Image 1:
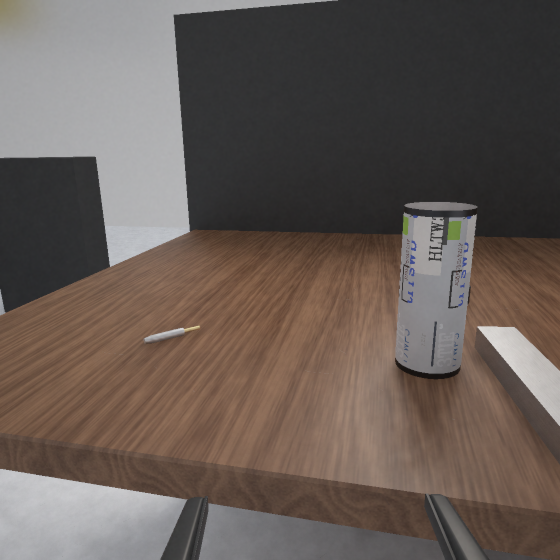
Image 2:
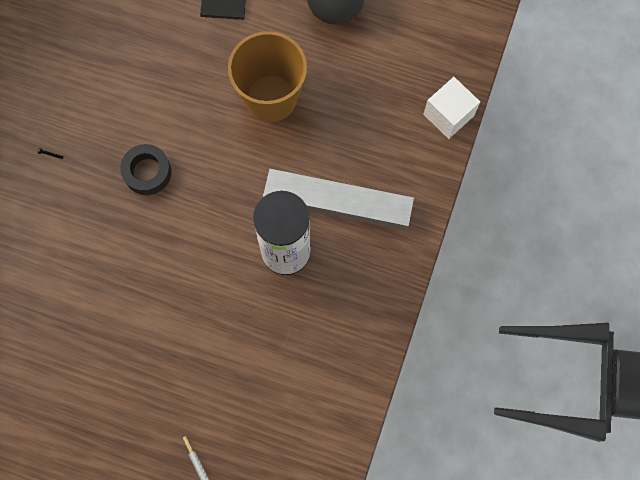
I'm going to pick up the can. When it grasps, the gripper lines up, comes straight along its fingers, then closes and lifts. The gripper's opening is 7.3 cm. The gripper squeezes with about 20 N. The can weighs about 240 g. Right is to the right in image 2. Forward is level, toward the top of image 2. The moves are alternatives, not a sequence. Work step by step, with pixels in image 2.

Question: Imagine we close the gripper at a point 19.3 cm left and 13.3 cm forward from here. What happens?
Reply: Open fingertips: (297, 273) and (305, 204)
Their height above the table: 6.5 cm
Way in: clear.
The fingers overlap it by 0.8 cm from their tips.
They meet a corner or a slope.
That's too steep for friction to hold.
Answer: It slips out as the fingers close.

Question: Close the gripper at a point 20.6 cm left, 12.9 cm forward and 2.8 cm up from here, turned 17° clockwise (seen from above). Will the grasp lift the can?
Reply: Open fingertips: (272, 267) and (302, 202)
Their height above the table: 9.3 cm
Way in: clear.
The fingers overlap it by 2.0 cm from their tips.
Width at the pads: 5.0 cm
Once gripped, the pads press on it about 15° from head-on.
Weight: about 240 g
Center of mass: (283, 235)
The pads can hold that.
Answer: Yes.

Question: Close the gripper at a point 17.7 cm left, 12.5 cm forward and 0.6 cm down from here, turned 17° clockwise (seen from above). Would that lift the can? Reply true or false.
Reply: Open fingertips: (302, 280) and (331, 216)
Their height above the table: 5.9 cm
Way in: clear.
Between the pads: nothing. They close 0.9 cm short of it.
Answer: false

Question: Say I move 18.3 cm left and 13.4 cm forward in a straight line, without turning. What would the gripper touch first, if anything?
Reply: Path of the gripper's tip: (496, 369) to (311, 238)
Height above the table: 6.5 cm to 6.5 cm
Nothing is in the way.
Answer: Nothing

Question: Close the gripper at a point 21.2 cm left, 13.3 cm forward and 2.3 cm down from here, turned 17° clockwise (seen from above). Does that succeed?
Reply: Open fingertips: (268, 275) and (296, 213)
Their height above the table: 4.2 cm
Way in: clear.
The fingers overlap it by 2.7 cm from their tips.
Width at the pads: 5.2 cm
Once gripped, the pads press on it head-on.
Weight: about 240 g
Center of mass: (283, 235)
The pads can hold that.
Answer: Yes
